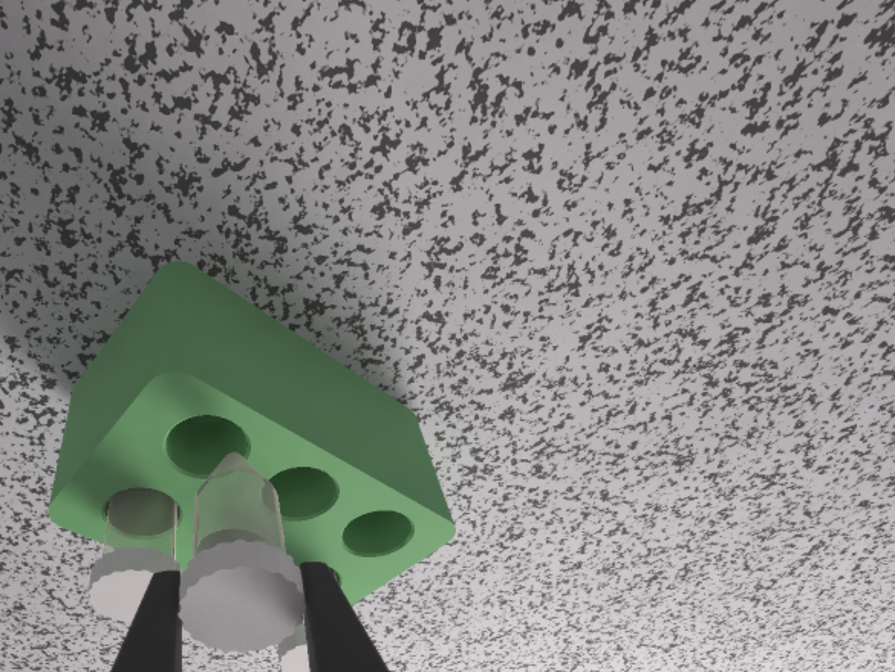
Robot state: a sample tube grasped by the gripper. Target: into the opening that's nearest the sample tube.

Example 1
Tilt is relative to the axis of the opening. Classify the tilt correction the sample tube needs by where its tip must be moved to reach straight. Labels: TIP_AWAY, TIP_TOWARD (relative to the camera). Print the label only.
TIP_TOWARD
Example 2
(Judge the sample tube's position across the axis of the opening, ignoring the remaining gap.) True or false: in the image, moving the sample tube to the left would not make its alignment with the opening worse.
True
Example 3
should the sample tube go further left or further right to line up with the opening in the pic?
further left
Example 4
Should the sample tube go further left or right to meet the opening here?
left
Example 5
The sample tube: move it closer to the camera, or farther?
Farther
